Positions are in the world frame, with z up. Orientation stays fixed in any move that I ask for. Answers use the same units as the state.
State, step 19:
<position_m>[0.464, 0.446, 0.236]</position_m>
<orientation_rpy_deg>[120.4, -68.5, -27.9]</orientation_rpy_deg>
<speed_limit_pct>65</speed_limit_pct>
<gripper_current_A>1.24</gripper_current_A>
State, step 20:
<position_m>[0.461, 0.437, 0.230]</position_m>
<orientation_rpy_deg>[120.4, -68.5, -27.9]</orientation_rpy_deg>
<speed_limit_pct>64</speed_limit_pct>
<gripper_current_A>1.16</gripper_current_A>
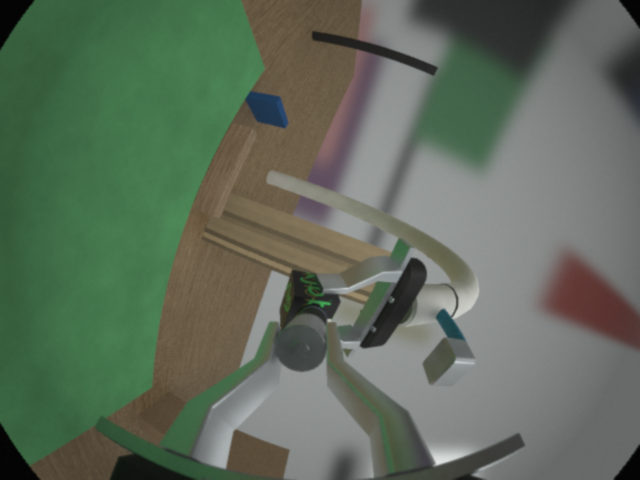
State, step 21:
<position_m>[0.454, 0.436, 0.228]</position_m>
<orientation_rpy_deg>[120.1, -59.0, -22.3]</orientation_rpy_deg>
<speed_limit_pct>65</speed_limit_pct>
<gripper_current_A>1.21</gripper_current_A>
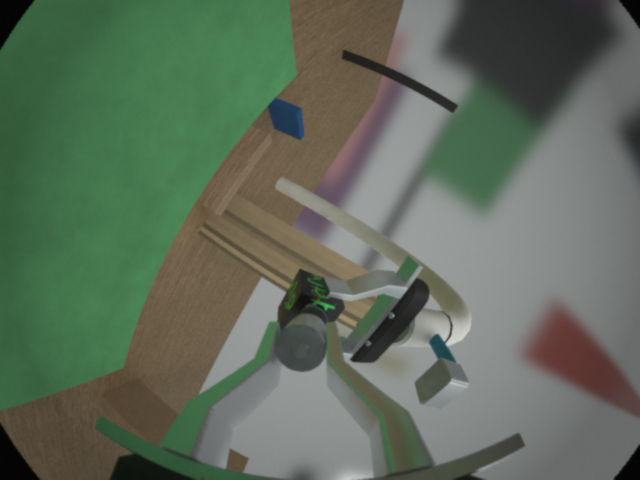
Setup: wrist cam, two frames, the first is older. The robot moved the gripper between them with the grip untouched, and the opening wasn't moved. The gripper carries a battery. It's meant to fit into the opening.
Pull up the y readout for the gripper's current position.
0.436 m
